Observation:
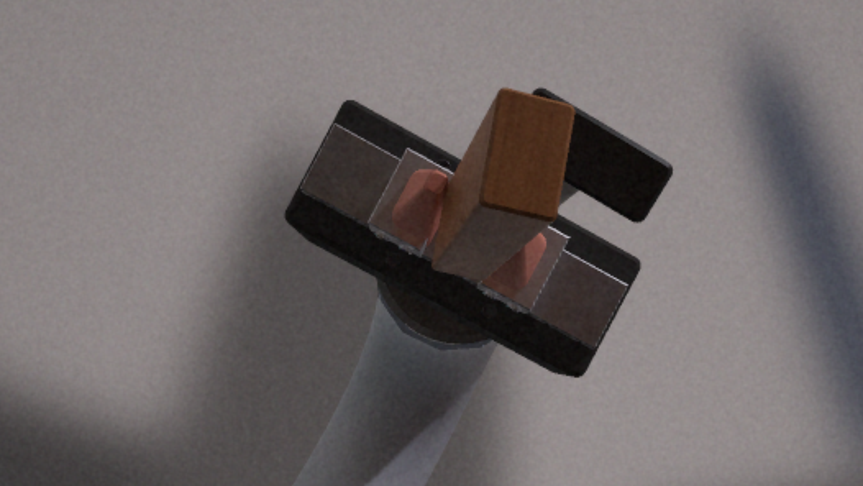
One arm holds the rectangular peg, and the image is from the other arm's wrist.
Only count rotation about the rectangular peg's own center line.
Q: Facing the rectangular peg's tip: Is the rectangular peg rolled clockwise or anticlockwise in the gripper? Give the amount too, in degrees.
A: 17 degrees anticlockwise
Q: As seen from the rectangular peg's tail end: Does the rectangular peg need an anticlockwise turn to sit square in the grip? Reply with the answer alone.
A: yes
